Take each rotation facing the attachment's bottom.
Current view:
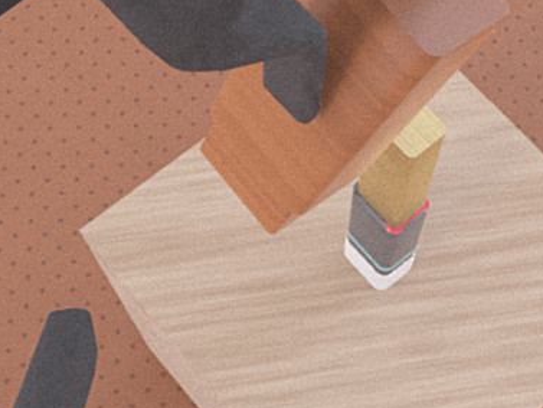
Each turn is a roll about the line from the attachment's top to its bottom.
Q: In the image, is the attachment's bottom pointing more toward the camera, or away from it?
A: away
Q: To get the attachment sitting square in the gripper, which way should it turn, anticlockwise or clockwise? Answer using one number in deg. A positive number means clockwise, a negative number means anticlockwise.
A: +2
